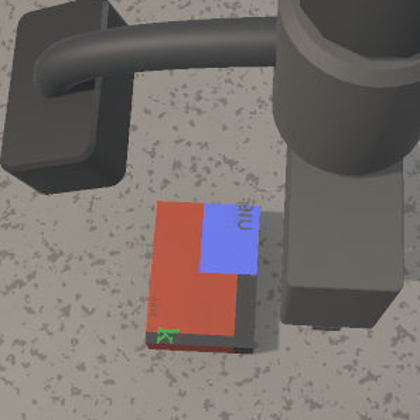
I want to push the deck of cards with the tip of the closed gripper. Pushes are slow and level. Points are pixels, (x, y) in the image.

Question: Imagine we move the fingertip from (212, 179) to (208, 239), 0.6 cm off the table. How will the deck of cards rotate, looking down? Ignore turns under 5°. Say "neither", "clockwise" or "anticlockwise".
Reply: neither
